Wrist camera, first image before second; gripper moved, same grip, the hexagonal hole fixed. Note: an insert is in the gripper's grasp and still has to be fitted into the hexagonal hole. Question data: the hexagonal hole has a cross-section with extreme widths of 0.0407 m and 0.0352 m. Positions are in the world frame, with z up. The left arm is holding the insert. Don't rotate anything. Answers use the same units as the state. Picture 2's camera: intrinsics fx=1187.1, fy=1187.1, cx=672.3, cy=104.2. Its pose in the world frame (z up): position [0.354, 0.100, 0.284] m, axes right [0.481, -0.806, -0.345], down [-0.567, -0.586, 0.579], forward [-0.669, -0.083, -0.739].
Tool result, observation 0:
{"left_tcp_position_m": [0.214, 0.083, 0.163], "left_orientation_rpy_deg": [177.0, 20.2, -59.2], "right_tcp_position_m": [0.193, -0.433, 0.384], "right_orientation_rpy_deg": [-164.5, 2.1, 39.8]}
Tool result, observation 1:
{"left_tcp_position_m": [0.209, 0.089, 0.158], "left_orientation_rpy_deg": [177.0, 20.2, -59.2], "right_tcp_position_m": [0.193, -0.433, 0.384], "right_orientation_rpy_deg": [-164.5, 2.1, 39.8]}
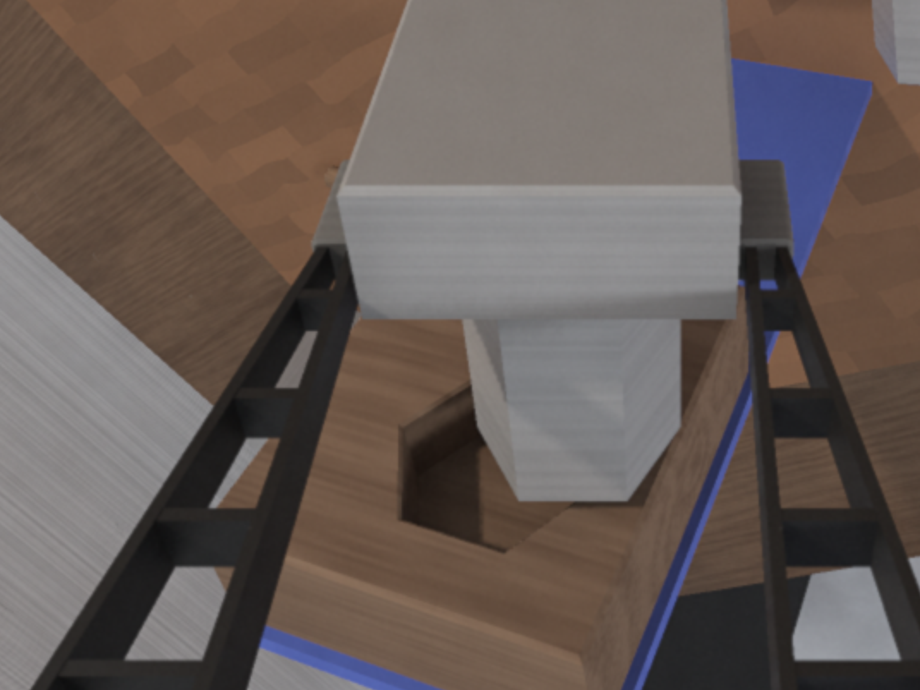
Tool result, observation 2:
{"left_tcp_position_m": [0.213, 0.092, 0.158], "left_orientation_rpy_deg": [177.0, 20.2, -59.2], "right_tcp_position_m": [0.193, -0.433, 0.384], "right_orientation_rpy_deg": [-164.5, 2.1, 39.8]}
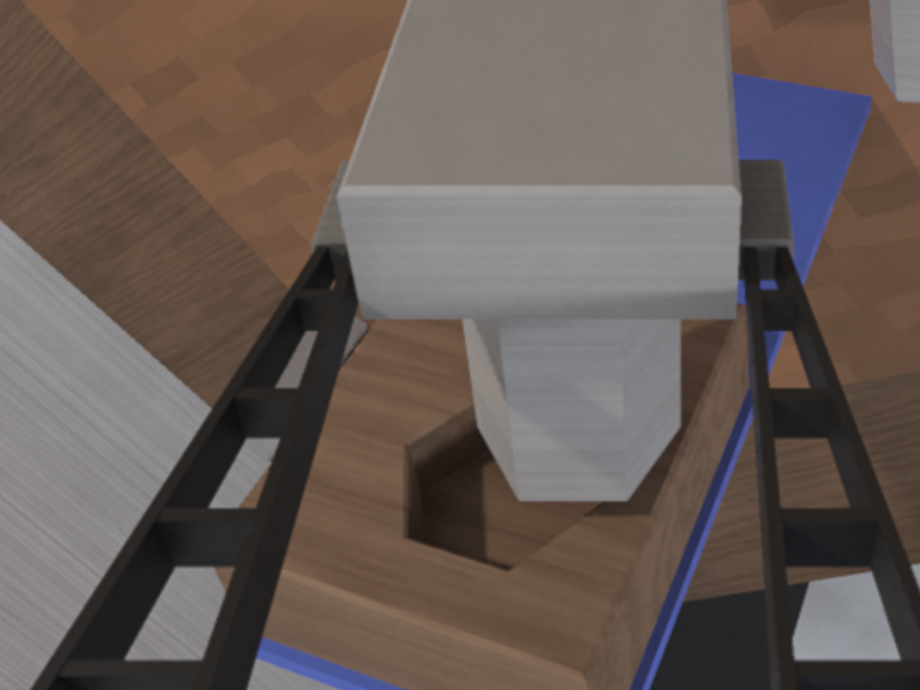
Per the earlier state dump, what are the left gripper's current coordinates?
[0.213, 0.092, 0.158]
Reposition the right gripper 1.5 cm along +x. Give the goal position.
[0.208, -0.433, 0.384]
